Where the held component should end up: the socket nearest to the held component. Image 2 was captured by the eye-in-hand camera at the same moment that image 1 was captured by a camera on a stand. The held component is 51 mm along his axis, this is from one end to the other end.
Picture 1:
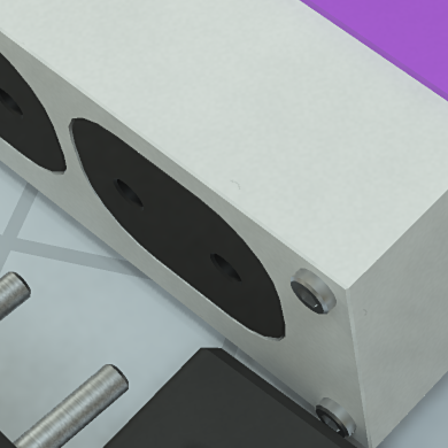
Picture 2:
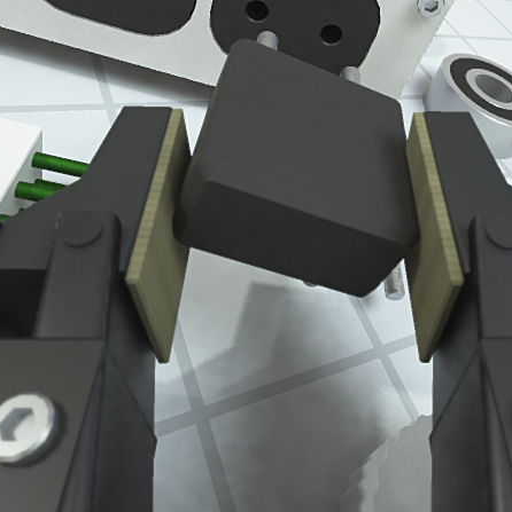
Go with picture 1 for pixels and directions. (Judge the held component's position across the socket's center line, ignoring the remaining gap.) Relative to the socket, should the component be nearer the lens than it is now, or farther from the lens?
Farther
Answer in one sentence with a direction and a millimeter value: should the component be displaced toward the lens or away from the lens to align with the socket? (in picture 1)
It should be displaced 5.4 mm away from the lens.
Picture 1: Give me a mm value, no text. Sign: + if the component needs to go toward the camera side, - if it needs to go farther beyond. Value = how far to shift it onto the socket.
-5.4
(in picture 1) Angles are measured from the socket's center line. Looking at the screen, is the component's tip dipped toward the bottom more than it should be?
Yes
